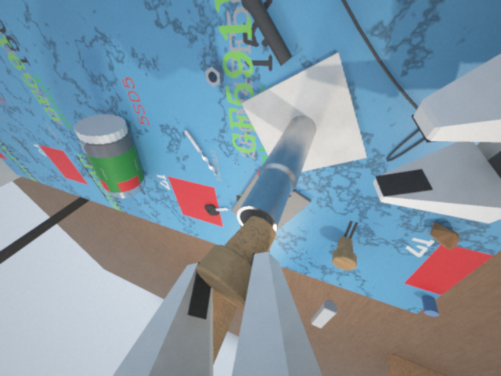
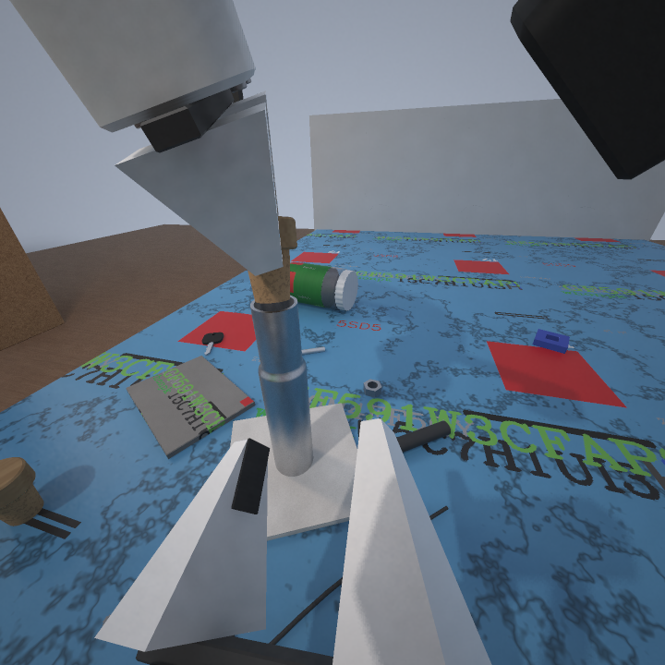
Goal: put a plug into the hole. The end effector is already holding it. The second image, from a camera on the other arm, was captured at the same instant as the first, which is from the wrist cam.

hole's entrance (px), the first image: (256, 222)
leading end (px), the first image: (262, 227)
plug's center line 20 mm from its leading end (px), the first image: (241, 257)
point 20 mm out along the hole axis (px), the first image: (242, 250)
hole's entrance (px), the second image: (274, 302)
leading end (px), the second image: (272, 299)
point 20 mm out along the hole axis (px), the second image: (269, 265)
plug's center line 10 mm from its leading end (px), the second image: (270, 279)
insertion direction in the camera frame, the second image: [0.01, 0.87, 0.50]
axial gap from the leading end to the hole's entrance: 4 mm
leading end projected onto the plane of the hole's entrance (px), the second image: (273, 307)
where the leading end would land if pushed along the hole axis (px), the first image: (264, 221)
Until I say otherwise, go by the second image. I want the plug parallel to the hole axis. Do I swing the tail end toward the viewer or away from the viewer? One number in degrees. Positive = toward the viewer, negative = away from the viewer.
+12
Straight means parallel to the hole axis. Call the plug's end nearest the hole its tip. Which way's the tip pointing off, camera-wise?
Toward the camera.
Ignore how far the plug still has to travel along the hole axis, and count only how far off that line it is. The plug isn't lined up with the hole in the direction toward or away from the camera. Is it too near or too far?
Too near
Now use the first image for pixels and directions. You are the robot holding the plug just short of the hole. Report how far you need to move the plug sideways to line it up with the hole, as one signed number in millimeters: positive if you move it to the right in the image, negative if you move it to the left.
-4 mm
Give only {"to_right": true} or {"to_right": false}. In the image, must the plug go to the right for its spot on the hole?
{"to_right": false}
